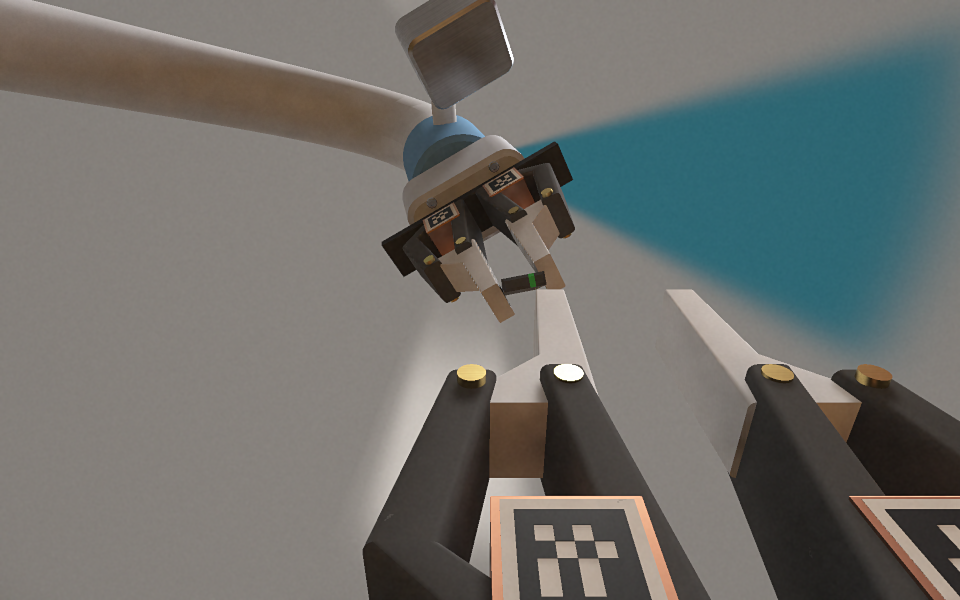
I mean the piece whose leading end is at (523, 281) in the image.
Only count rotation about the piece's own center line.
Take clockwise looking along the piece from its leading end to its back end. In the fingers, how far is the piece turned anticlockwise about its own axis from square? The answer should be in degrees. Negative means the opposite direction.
-19
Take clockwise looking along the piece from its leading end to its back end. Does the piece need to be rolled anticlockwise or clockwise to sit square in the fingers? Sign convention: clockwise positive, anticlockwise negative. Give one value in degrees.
-19
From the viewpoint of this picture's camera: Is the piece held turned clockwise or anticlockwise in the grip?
Clockwise
